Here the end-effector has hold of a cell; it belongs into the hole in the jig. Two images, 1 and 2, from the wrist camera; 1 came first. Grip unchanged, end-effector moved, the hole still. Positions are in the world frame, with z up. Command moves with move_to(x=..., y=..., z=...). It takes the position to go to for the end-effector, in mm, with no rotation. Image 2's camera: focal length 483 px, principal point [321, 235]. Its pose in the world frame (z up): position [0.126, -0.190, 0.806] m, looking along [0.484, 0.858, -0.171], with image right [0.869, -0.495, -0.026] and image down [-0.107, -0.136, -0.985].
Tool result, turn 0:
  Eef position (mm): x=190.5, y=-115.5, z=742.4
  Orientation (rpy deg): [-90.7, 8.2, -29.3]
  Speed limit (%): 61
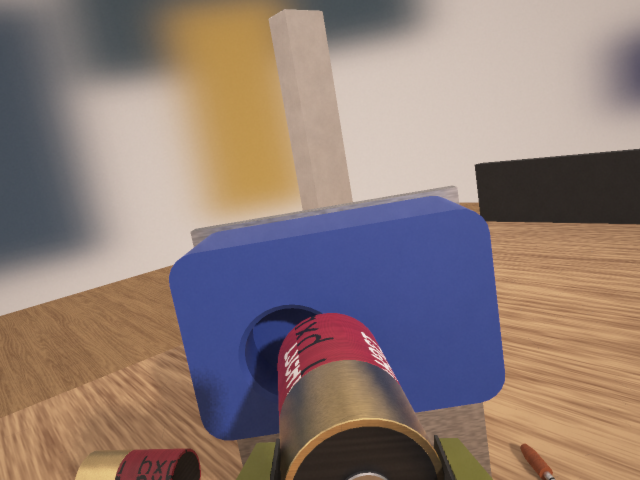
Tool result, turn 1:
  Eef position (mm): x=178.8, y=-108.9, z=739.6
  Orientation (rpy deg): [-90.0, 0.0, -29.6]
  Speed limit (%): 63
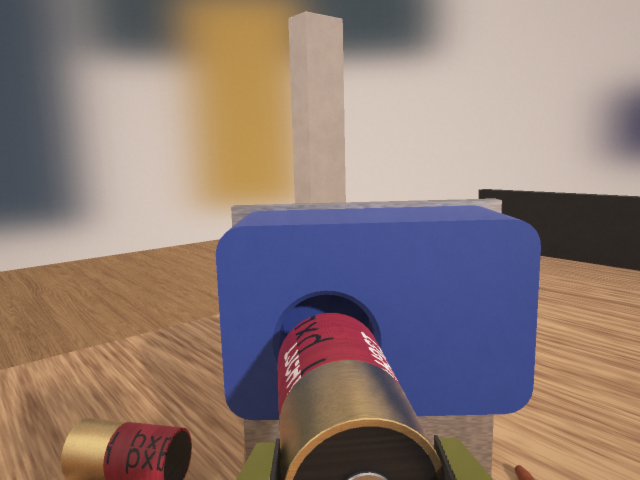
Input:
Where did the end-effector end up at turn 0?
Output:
x=190.5, y=-115.5, z=742.4
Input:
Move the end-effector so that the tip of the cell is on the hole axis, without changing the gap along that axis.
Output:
move_to(x=178.4, y=-108.6, z=739.6)
